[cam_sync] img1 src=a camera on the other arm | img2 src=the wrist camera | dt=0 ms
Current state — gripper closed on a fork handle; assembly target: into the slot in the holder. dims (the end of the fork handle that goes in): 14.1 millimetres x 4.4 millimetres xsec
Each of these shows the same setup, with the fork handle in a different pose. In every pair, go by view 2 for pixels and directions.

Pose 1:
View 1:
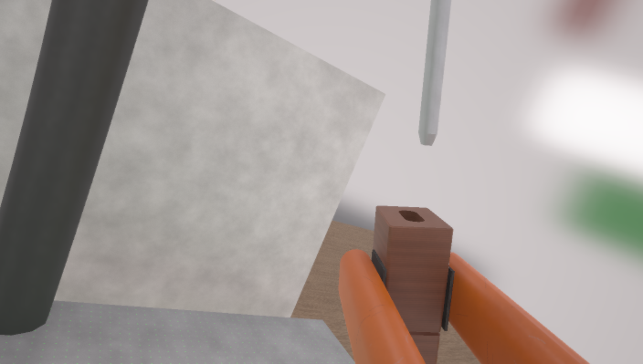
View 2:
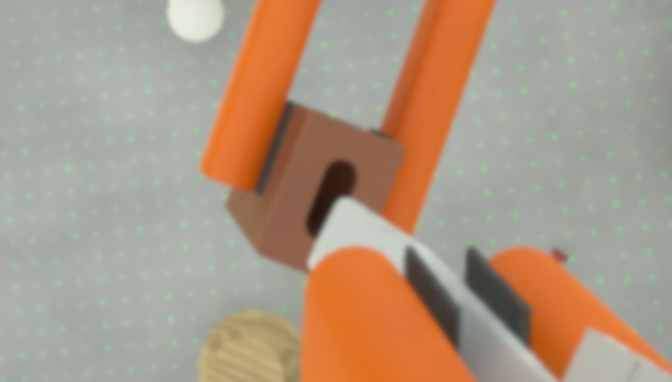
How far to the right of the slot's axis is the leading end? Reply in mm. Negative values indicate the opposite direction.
-5.0
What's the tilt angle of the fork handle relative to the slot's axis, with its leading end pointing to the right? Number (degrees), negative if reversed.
0
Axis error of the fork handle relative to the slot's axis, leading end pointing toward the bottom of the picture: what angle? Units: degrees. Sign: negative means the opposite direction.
0
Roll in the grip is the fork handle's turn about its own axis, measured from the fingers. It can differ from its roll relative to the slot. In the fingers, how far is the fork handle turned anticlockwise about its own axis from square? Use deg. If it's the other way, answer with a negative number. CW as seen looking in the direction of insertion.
-25
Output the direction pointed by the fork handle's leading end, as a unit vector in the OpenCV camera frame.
[-0.10, -0.04, 0.99]
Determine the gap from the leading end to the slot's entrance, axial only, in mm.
24.6 mm

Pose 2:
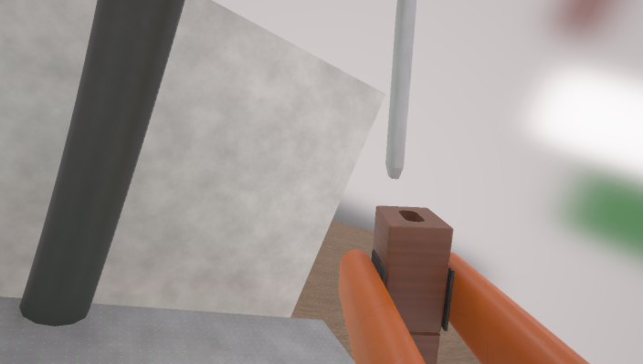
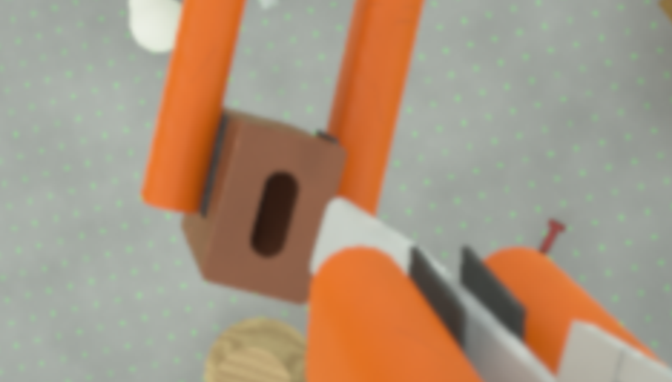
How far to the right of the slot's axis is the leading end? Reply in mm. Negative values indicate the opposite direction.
7.2
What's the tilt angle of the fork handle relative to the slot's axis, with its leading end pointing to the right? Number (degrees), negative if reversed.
-1
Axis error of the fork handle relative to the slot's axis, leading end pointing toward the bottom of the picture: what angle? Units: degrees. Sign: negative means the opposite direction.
0
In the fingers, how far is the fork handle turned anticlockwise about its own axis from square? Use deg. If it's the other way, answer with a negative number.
-14
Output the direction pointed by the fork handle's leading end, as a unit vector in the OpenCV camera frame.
[-0.11, -0.03, 0.99]
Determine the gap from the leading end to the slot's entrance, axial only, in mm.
13.4 mm

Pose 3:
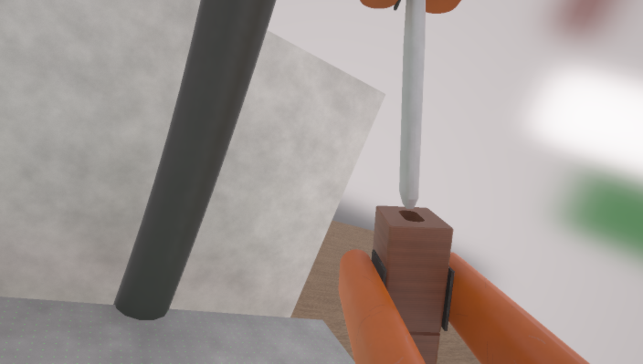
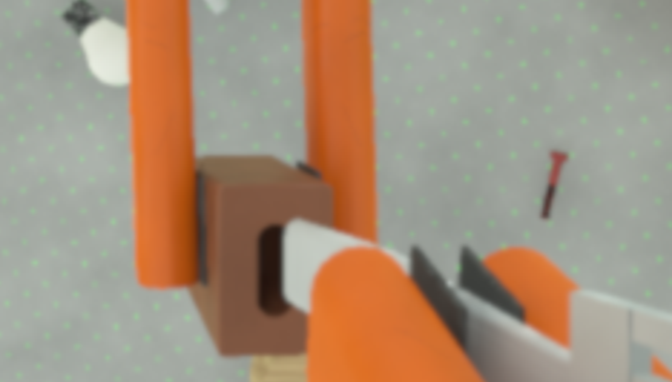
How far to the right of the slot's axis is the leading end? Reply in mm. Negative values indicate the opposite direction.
2.1
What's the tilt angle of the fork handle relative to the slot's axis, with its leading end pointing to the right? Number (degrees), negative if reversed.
-4
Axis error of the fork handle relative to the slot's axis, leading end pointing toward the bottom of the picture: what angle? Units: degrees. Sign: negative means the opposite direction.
3
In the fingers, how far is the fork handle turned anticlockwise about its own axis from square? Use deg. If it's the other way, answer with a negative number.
0
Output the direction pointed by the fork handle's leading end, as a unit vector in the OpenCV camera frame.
[-0.19, 0.03, 0.98]
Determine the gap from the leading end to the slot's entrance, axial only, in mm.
4.2 mm
